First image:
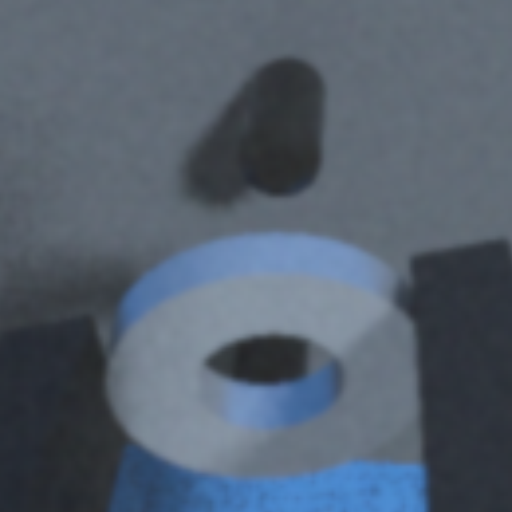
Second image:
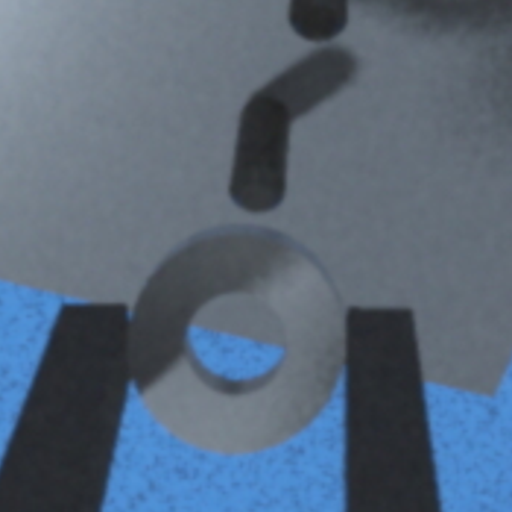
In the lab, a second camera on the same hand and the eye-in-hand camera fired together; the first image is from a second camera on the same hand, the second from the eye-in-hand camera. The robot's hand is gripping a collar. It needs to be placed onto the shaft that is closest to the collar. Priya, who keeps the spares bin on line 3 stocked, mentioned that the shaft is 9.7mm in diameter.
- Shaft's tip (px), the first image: (279, 166)
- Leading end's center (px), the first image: (268, 339)
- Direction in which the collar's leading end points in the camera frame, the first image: [-0.06, -0.60, 0.79]
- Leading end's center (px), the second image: (239, 329)
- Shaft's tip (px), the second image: (256, 197)
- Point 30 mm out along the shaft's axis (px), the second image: (241, 331)
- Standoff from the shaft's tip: 33 mm
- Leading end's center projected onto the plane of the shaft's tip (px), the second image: (256, 182)
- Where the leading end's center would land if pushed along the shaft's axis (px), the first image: (285, 190)
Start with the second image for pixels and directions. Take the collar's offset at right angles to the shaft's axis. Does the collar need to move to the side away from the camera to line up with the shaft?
Yes
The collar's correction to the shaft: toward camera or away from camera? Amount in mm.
Away from camera, 3 mm.
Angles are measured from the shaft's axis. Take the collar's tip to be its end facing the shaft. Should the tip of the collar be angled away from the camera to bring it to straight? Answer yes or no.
no
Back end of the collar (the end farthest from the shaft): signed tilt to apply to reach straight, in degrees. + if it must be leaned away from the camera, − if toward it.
21°
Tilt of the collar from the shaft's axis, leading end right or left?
Right
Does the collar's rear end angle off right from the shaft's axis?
No
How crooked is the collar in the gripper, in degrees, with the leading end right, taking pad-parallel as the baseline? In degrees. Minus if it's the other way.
1
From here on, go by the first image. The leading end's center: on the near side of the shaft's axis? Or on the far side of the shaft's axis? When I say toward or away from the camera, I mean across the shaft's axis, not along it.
Far side
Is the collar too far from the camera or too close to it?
Too far from the camera, by 3 mm.
